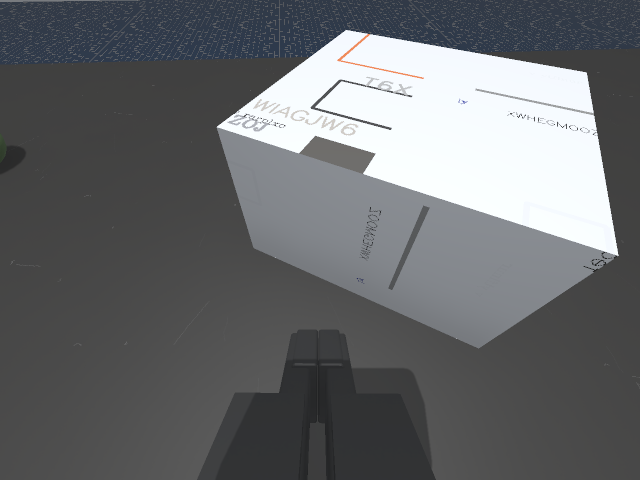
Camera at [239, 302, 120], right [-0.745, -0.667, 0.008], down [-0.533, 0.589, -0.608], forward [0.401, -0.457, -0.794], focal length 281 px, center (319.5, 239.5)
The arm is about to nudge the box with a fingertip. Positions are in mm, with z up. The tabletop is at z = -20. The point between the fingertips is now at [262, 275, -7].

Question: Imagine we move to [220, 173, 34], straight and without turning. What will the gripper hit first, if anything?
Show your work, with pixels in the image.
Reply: Path of the gripper's tip: [318, 353] to [551, 210]
Height above the table: 13 mm to 54 mm
After 42 mm, a finger hits the box at [421, 279].
Answer: The box

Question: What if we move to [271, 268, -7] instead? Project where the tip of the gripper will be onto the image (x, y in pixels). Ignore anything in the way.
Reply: [314, 327]
